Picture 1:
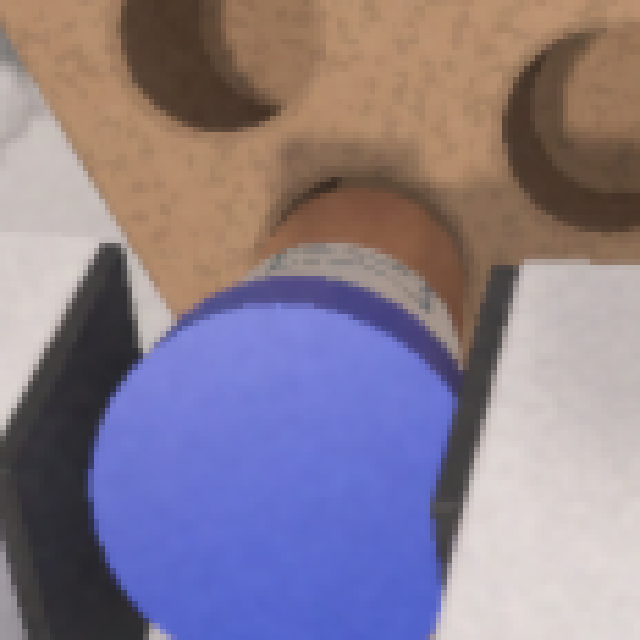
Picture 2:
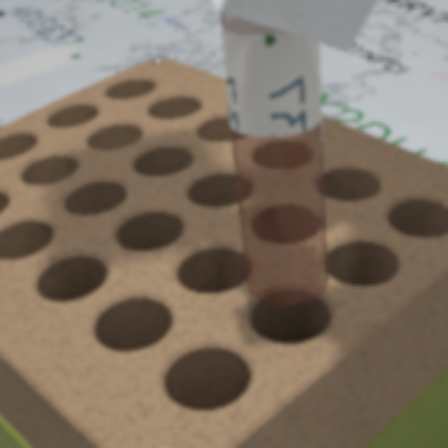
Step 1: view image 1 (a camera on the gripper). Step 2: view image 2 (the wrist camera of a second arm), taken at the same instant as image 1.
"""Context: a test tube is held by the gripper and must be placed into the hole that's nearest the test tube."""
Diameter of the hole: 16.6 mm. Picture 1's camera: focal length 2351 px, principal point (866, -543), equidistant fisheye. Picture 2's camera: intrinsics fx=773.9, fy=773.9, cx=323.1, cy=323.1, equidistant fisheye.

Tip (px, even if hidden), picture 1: (362, 287)
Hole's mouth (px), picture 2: (290, 312)

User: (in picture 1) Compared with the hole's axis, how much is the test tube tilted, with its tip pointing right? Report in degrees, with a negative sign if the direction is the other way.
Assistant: -6
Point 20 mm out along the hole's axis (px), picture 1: (322, 313)
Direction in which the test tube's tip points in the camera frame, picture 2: [0.03, 0.80, 0.61]
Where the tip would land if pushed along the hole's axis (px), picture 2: (289, 309)
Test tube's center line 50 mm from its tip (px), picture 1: (318, 412)
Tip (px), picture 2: (287, 285)
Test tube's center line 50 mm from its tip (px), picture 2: (270, 38)
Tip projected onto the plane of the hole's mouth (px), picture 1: (374, 276)
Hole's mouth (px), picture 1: (363, 275)
